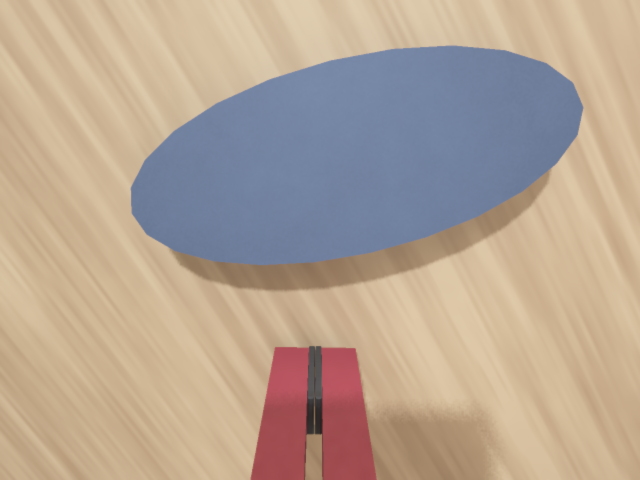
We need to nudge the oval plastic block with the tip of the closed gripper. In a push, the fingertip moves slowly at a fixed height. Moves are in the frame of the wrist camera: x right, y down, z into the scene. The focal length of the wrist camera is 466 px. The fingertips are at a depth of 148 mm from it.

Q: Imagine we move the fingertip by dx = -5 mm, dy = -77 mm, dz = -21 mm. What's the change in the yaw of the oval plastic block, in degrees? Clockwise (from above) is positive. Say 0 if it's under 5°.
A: 30

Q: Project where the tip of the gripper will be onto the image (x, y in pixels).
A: (296, 100)

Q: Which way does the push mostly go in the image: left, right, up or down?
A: up

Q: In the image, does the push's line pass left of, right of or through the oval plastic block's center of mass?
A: Left of it
